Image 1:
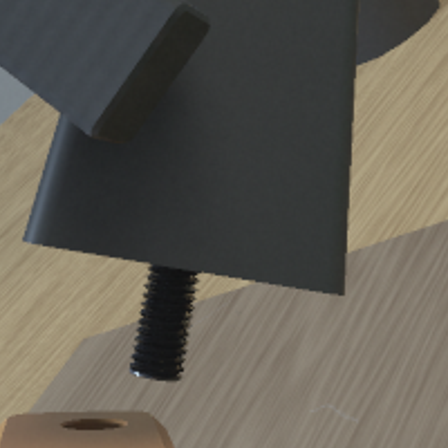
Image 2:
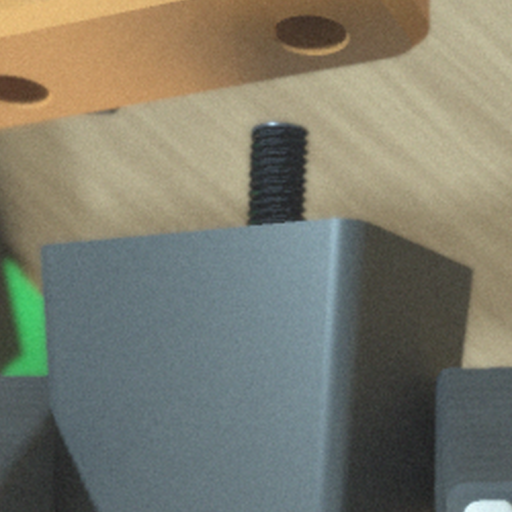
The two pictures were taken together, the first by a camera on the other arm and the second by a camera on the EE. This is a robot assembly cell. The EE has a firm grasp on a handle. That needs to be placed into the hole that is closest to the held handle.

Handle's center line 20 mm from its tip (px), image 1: x=188, y=192
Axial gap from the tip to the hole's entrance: 6.1 mm
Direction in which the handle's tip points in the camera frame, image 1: [-0.18, 0.98, 0.06]
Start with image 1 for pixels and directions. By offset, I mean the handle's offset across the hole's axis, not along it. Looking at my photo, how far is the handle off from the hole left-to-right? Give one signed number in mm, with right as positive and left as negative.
+6.6 mm
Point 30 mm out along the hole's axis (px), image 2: x=288, y=345
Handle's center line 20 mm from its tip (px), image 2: x=271, y=334
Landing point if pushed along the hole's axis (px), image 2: x=284, y=75
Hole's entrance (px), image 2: x=310, y=35
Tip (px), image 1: x=155, y=375
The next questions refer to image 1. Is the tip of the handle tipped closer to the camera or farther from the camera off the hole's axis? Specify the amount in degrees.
2° farther
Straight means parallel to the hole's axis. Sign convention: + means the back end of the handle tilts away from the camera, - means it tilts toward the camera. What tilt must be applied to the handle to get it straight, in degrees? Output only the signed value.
+2
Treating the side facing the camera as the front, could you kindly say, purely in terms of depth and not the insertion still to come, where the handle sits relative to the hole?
In front of it
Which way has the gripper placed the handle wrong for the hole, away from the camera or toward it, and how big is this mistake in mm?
Toward the camera, 5.8 mm.
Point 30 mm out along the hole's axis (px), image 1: x=94, y=153
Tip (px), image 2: x=280, y=129
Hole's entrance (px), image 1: x=94, y=424
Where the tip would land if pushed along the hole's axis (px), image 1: x=155, y=432
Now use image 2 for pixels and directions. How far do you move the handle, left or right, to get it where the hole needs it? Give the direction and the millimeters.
2.3 mm right
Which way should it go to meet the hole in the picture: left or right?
Right
